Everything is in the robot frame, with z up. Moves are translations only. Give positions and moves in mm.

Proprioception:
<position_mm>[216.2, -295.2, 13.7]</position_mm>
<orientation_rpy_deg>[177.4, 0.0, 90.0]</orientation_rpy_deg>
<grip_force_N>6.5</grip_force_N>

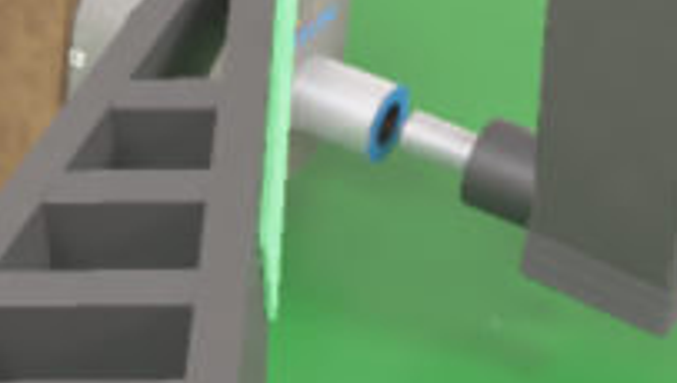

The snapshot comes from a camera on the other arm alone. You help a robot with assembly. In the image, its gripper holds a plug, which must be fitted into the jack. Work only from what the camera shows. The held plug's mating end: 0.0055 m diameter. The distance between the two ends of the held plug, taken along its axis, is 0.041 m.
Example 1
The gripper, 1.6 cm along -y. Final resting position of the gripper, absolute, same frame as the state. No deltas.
[216.2, -311.2, 13.7]
